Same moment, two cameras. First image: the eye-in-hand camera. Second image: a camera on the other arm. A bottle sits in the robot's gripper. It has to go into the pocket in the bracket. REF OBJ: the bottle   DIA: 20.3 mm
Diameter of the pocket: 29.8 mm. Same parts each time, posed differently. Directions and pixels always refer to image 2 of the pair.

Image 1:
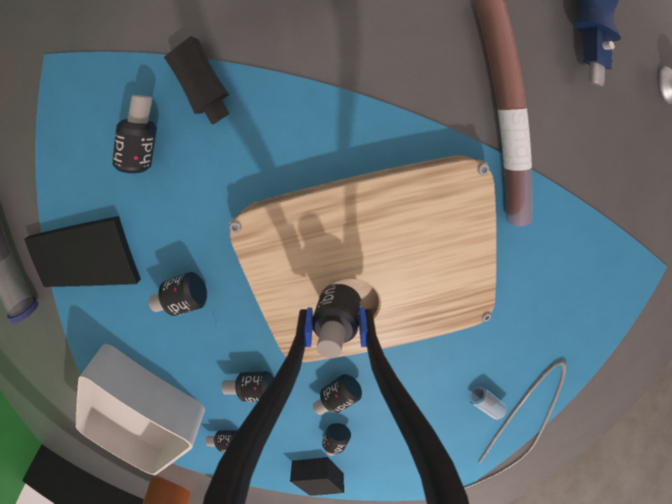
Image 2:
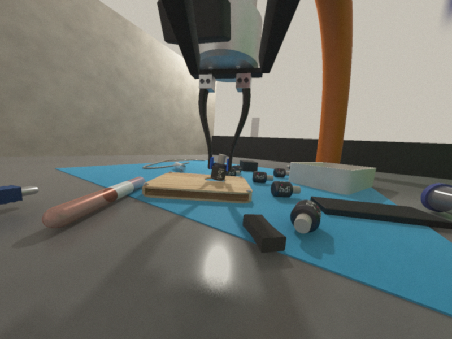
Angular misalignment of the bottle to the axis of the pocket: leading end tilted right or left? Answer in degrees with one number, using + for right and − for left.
-9
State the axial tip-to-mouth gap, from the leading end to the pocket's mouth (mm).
1.6

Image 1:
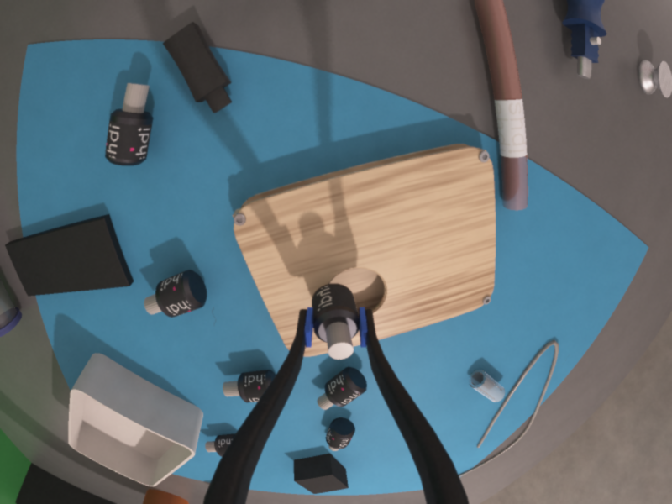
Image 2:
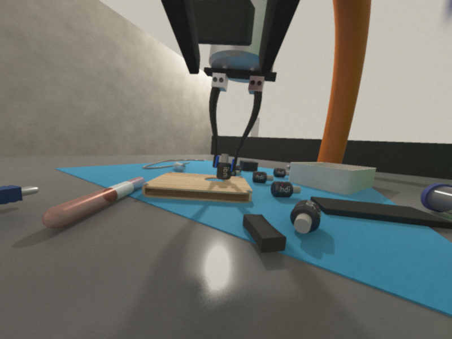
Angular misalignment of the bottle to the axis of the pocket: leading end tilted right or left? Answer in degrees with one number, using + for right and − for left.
0
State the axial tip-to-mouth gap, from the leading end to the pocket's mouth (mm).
2.5

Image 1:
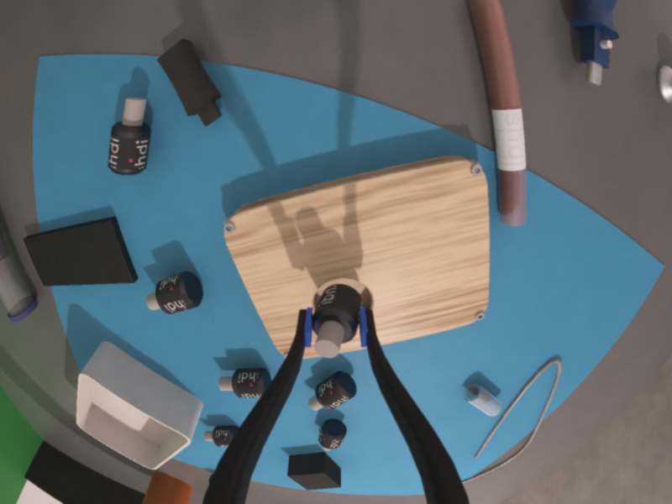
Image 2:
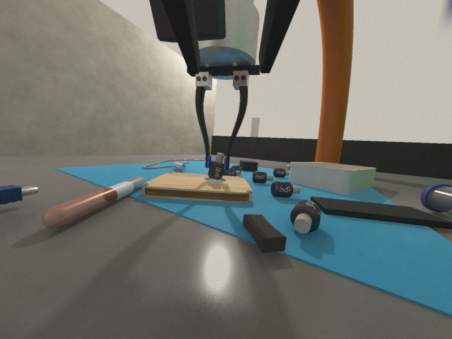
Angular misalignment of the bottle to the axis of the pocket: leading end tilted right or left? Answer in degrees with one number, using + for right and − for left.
-11
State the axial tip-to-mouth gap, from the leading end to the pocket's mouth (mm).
3.5
